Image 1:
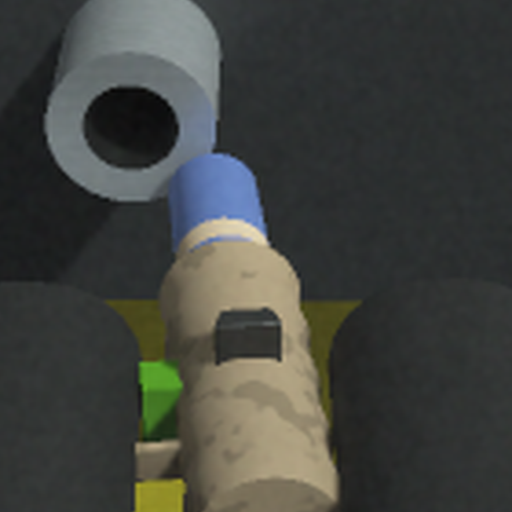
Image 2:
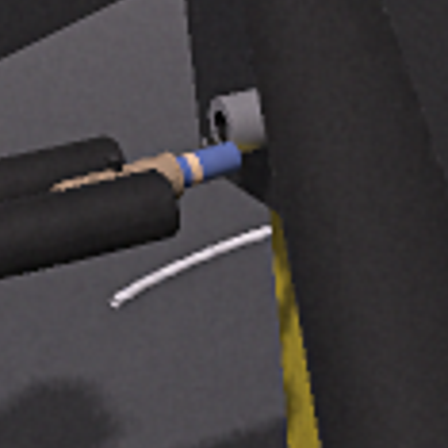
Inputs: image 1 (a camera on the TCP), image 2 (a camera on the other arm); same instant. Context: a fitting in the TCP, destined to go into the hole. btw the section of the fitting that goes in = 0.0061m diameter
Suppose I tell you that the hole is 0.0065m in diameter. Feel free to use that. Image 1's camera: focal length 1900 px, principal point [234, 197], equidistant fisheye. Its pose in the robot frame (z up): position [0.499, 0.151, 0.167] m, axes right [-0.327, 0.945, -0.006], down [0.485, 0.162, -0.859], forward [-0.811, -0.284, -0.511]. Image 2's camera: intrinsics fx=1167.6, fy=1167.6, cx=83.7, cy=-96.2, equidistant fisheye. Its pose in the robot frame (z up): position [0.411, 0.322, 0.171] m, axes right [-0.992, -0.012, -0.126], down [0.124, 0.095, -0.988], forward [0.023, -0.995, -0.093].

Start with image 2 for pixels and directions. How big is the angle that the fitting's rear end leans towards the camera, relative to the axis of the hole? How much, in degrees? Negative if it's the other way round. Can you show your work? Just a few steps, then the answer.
If it were straight, the fitting would be seen about 69° from end-on
It's seen about 63° from end-on
Its rear end leans 69 - 63 = 6° nearer to the camera, so its tip points further from the camera
Answer: 6
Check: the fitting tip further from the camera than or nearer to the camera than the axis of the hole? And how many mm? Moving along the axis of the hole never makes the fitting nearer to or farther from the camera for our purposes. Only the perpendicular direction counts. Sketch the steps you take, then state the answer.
Image 2: tip at [233, 156], hole at [221, 127]
Image 1: tip at [211, 190], hole at [130, 128]
Let g be the gap along the axis, d the offset away from image 2's camera, and s the offset downward in image 2
s ≈ 6.1 mm
In image 2 it looks -0.9 mm out along the axis: 0.93 g + 0.36 d - 0.01 s = -0.9
In image 1 it looks 6.1 mm across the axis (right is positive): -0.88 d + 0.47 s = 6.1
Solving: g = 0.5 mm, d = -3.7 mm
Answer: Nearer, 3.7 mm
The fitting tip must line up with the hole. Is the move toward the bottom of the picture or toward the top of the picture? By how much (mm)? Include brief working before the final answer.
Tip at [233, 156], hole at [221, 127]
Gap along the axis ≈ 0.4 mm
Pushed straight in, it lands at [235, 156]
Its miss has a component of 31.7 px toward the bottom of the picture
Scale that way ≈ 5.23 px/mm
Offset = 31.7 / 5.23 = 6.1 mm
Answer: Up, 6.1 mm
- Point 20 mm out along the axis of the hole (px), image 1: [107, 293]
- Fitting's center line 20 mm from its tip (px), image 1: [240, 364]
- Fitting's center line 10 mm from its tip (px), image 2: [187, 170]
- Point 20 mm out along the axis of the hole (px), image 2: [123, 149]
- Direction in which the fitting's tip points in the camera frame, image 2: [0.91, -0.17, 0.39]
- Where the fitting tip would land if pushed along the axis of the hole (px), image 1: [211, 186]
